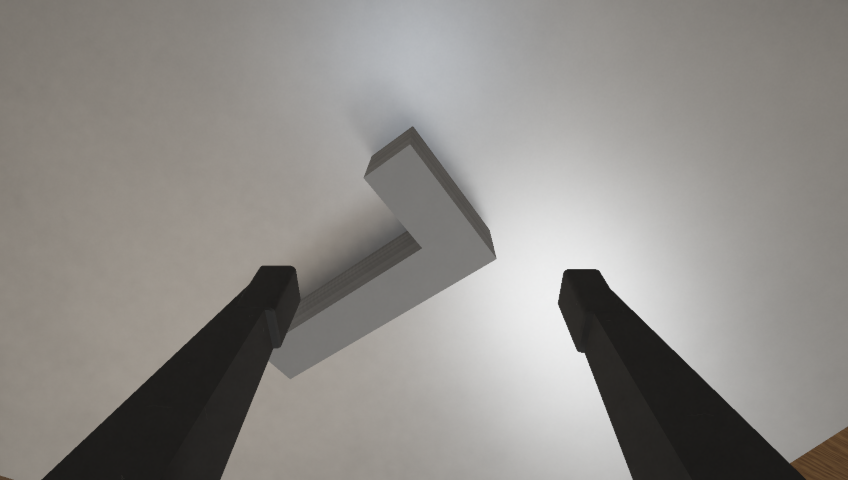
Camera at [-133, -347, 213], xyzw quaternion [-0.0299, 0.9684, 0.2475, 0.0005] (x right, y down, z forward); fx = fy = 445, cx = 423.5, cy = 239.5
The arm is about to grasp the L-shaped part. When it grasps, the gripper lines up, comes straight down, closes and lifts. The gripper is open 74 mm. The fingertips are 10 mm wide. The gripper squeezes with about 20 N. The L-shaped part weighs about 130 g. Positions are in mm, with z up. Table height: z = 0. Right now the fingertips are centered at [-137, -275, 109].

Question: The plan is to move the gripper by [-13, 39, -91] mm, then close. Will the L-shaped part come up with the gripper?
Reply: Yes

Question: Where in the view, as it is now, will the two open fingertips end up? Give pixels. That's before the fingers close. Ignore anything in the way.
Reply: [378, 246] and [524, 248]

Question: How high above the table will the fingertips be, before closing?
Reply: 17 mm

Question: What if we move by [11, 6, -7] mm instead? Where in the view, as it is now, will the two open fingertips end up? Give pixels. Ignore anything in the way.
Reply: [269, 286] and [512, 289]

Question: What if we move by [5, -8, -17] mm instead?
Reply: [295, 229] and [535, 232]

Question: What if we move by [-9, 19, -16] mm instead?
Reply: [341, 305] and [561, 307]

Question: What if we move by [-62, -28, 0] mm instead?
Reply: [534, 207] and [826, 209]

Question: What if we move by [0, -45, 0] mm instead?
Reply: [286, 127] and [600, 129]

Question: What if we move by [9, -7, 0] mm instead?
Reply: [265, 262] and [533, 265]
